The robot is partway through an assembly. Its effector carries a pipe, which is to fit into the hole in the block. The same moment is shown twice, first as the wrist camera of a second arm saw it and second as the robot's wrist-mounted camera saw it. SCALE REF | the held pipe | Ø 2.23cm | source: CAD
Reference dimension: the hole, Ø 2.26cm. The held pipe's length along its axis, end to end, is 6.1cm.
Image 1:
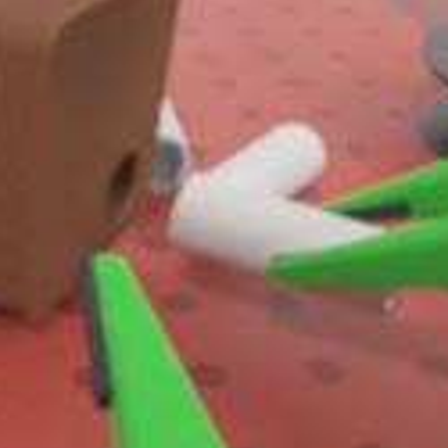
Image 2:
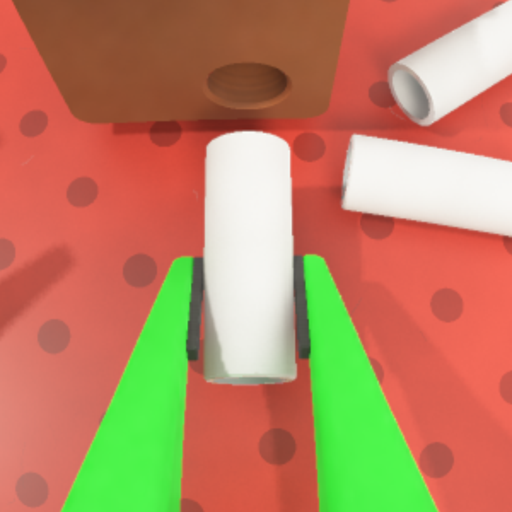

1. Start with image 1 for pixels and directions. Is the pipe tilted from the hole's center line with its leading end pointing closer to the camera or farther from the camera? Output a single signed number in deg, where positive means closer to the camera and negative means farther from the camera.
0
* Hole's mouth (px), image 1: [122, 190]
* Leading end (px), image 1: [185, 210]
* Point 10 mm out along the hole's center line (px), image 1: [152, 200]
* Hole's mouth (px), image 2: [247, 87]
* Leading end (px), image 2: [247, 151]
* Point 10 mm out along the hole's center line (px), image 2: [247, 118]
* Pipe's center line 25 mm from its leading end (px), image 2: [248, 239]
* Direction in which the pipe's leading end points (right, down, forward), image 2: [-0.02, -0.97, 0.26]
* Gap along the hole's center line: 20.1 mm
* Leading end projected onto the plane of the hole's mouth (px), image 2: [247, 87]
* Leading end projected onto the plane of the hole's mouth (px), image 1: [122, 190]
